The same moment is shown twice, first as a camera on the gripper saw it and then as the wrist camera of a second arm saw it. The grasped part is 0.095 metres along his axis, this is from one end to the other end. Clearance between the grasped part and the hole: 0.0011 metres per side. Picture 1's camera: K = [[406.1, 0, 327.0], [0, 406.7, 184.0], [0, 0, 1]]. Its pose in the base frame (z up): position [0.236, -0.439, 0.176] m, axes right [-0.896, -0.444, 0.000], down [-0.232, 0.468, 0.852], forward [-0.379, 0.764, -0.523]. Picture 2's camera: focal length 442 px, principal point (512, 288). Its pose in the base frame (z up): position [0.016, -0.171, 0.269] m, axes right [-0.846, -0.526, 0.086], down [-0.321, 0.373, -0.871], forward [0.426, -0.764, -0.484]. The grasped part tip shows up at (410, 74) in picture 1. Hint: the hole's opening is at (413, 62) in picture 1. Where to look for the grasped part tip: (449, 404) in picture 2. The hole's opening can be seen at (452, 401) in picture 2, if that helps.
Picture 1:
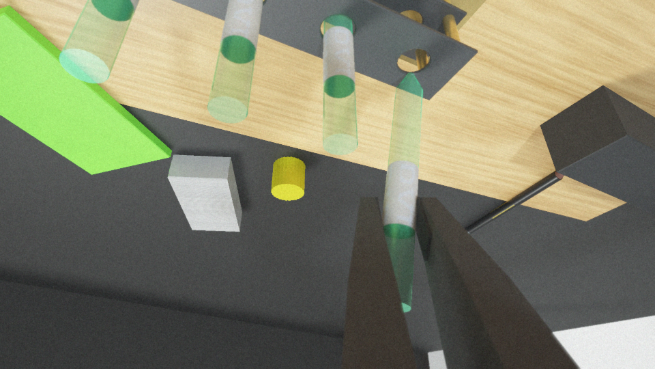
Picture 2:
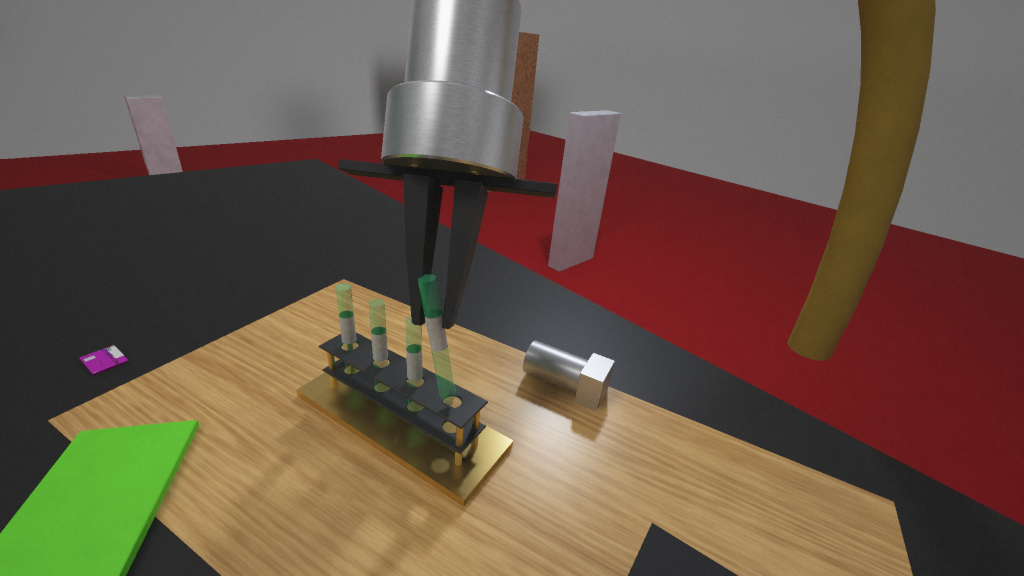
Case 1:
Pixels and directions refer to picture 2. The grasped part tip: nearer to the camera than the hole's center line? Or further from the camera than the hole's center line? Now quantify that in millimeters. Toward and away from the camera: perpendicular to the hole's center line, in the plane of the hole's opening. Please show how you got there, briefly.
Picture 2: tip at (449, 404), hole at (452, 401)
Picture 1: tip at (410, 74), hole at (413, 62)
Let g be the gap along the axis, d the offset away from picture 2's camera, and s the offset to the right in picture 2
s ≈ -1.6 mm
In picture 2 it looks -2.3 mm out along the axis: 0.72 g + 0.69 d = -2.3
In picture 1 it looks 4.6 mm out along the axis: 0.68 g - 0.73 d + 0.07 s = 4.6
Solving: g = 1.6 mm, d = -5.0 mm
Final answer: nearer, 5.0 mm
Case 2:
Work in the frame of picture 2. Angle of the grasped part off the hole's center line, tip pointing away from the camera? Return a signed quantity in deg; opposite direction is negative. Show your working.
Tip at (449, 404)
50 mm back along its center line: (438, 343)
If it were straight, that would be at (451, 344)
The difference has a component of 2.3 px further from the camera
At about 0.96 px/mm, that's 2.3 / 0.96 = 2.4 mm
Its rear end leans asin(2.4 / 50) = 3° that way, so its tip points nearer to the camera
Final answer: -3
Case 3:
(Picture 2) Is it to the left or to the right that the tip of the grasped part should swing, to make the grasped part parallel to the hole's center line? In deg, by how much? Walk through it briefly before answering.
Tip at (449, 404)
50 mm back along its center line: (438, 343)
If it were straight, that would be at (451, 344)
The difference has a component of 12.7 px to the left
At about 1.62 px/mm, that's 12.7 / 1.62 = 7.8 mm
Its rear end leans asin(7.8 / 50) = 9° that way, so its tip points to the right
Final answer: left, 9°
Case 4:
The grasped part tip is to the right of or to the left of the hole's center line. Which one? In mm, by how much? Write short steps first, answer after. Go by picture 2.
Tip at (449, 404), hole at (452, 401)
Gap along the axis ≈ 1.5 mm
Pushed straight in, it lands at (449, 406)
Its miss has a component of 2.3 px to the left
Scale that way ≈ 1.48 px/mm
Offset = 2.3 / 1.48 = 1.6 mm
Final answer: left, 1.6 mm
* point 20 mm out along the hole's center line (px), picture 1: (419, 99)
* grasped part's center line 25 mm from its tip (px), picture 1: (406, 120)
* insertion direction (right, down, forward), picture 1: [0.00, -0.85, 0.52]
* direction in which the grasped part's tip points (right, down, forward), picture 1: [0.16, -0.83, 0.53]
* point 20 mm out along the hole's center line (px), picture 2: (452, 378)
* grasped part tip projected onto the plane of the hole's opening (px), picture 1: (410, 72)
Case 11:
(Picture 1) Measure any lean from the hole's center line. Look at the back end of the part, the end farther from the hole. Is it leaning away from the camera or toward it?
Toward it
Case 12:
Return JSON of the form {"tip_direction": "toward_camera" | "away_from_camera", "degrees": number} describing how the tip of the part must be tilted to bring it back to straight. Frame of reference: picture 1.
{"tip_direction": "toward_camera", "degrees": 4}
